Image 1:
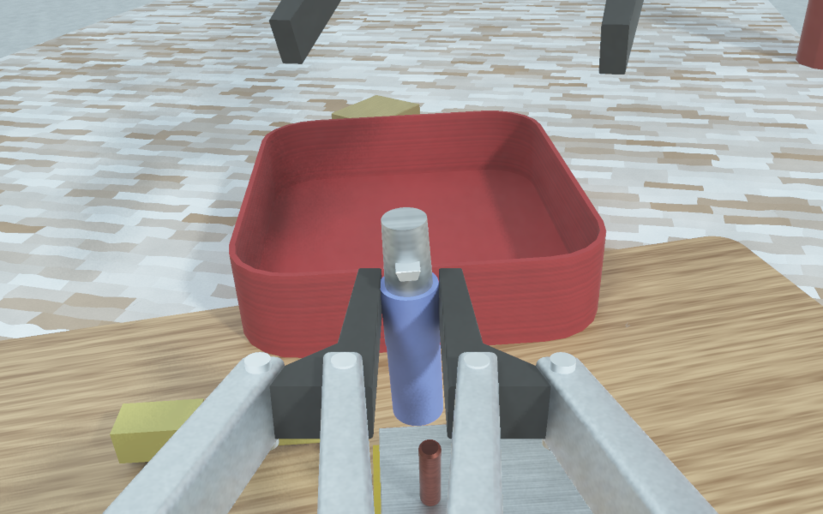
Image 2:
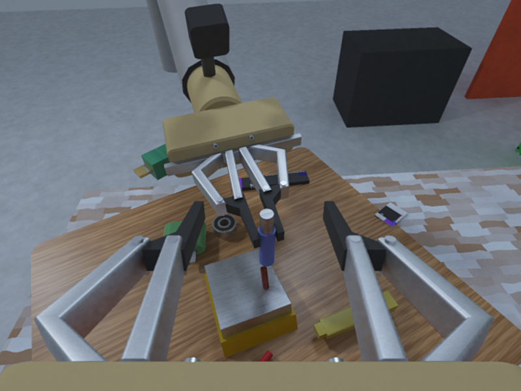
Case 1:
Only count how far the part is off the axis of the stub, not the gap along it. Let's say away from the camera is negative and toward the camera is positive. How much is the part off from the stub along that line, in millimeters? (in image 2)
+3.0 mm
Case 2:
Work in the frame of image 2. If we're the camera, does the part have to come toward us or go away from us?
away from us
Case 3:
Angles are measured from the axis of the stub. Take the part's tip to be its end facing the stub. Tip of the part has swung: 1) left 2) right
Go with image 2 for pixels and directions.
1
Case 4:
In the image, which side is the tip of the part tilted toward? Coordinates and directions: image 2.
Left
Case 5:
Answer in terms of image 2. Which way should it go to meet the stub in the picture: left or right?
Left
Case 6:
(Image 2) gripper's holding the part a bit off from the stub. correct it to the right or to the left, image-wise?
to the left
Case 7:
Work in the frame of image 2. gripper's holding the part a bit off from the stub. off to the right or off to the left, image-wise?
to the right
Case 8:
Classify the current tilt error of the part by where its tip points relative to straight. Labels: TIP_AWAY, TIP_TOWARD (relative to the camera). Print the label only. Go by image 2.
TIP_AWAY
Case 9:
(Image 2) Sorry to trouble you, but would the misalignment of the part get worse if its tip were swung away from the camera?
Yes
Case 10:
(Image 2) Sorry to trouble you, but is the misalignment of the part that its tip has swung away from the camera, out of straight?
Yes
